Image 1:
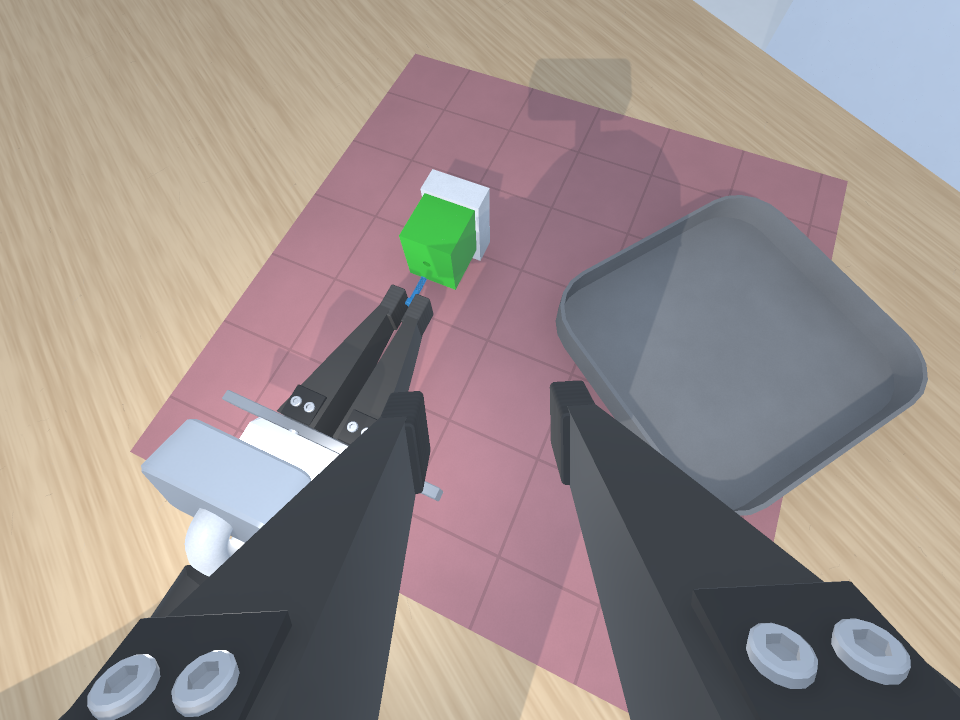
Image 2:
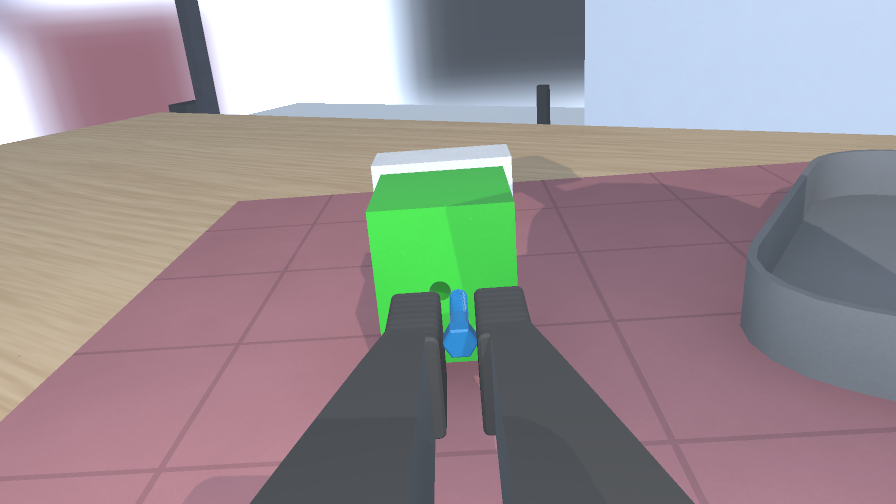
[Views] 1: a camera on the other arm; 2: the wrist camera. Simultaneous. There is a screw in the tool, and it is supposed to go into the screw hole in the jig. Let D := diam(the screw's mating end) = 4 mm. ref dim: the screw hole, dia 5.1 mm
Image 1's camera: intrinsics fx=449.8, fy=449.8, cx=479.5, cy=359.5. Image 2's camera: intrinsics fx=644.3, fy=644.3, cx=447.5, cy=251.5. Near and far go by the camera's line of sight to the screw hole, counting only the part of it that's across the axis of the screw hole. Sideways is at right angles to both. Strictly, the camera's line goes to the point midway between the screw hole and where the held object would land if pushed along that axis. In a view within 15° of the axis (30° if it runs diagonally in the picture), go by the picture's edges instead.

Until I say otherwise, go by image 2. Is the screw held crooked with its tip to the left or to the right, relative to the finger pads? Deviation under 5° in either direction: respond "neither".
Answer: neither
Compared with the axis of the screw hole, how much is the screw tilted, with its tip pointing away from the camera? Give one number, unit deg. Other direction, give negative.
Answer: -2
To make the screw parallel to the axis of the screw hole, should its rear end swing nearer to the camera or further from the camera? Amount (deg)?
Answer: nearer, 2°
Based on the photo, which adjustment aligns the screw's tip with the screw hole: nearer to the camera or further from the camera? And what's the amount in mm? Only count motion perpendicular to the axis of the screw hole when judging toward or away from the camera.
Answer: further, 4.1 mm
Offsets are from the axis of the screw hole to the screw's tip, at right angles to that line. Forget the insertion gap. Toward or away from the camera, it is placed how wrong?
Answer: Too much toward the camera
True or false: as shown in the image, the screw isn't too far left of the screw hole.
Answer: True
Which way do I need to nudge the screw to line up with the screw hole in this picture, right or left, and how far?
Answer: Left, 4.2 mm
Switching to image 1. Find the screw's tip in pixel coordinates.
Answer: (424, 278)
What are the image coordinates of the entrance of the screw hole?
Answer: (426, 264)
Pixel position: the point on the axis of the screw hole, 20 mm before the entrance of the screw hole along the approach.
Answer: (412, 289)
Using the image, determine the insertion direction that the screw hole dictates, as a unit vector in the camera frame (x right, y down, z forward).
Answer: [0.41, -0.86, 0.32]
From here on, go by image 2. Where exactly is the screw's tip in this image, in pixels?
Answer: (458, 296)
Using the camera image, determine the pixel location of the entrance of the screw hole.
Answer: (440, 291)
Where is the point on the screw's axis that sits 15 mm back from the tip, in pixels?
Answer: (459, 331)
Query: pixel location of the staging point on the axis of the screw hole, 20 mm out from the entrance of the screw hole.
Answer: (438, 330)
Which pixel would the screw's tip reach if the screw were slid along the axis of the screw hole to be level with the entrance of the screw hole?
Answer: (457, 275)
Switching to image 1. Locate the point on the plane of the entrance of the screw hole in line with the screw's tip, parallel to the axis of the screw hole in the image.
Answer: (432, 263)
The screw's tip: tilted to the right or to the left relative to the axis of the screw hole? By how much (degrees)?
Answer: left, 1°
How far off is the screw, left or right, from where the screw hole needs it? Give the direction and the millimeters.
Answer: 2.8 mm right
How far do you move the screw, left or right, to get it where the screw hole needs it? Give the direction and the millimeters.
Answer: 2.8 mm left
